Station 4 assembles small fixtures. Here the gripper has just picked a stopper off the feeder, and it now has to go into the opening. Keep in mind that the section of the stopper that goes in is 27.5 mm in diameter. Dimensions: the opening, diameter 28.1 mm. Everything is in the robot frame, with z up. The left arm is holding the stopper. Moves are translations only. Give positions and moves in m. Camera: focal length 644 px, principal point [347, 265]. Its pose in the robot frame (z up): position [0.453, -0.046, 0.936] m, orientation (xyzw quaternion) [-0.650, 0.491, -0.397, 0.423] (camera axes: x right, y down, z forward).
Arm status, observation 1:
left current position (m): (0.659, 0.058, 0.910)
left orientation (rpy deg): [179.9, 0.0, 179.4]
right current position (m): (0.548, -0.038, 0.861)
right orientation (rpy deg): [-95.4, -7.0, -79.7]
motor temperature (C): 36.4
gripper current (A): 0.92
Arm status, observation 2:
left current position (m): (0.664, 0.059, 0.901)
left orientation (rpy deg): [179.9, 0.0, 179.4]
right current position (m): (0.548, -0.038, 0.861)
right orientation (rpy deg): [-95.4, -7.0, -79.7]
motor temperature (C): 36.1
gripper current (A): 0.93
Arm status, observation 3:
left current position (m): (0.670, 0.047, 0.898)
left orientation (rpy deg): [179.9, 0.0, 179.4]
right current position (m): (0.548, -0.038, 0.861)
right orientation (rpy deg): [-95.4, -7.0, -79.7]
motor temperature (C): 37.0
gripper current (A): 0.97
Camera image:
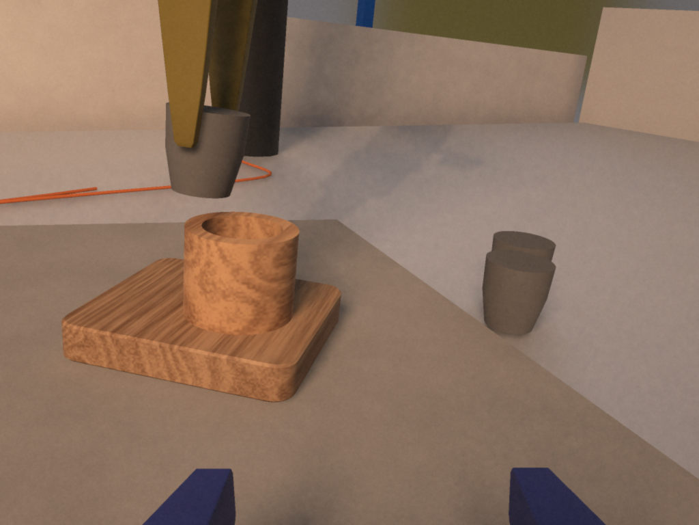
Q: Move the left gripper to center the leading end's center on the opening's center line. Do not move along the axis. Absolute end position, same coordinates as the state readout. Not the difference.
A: (0.660, 0.027, 0.898)
